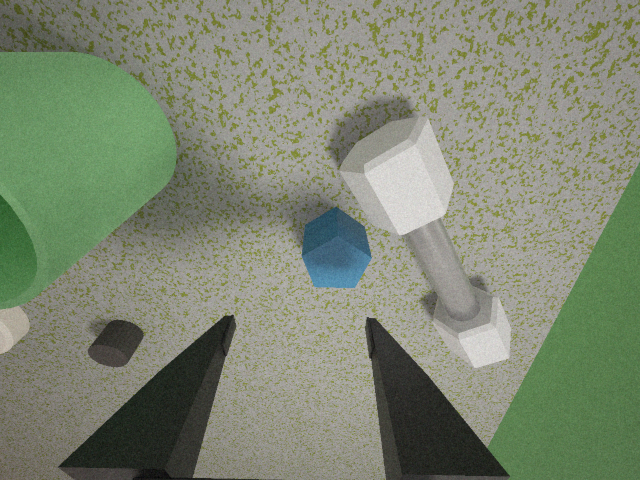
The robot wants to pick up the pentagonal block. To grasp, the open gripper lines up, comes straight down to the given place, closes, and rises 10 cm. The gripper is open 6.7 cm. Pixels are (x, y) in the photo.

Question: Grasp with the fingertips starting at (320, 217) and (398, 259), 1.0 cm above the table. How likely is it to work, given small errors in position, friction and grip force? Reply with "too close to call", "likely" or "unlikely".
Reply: too close to call
